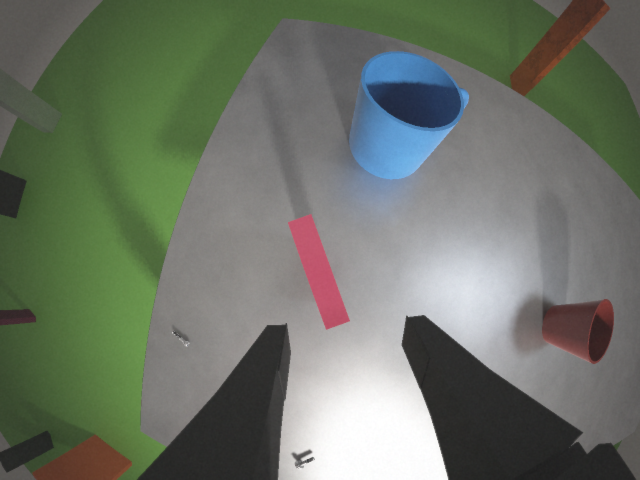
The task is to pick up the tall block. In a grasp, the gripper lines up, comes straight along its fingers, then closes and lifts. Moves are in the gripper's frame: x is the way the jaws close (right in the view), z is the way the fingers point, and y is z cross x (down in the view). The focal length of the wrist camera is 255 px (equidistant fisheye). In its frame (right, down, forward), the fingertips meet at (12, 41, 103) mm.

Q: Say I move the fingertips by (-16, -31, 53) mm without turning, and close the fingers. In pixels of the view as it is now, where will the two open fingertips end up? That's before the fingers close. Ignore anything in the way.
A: (265, 235) and (352, 231)

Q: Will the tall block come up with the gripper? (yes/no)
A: yes

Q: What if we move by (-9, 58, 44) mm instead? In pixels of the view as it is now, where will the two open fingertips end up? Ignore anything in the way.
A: (291, 361) and (363, 358)

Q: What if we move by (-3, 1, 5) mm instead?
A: (283, 332) and (393, 326)

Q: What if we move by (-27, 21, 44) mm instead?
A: (256, 320) and (336, 318)

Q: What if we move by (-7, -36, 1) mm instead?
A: (262, 261) and (394, 255)

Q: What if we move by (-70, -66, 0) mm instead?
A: (117, 198) and (218, 183)

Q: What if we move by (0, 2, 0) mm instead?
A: (289, 342) and (403, 334)

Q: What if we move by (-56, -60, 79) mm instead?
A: (212, 186) and (284, 180)

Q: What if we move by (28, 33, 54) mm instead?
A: (342, 323) and (412, 317)
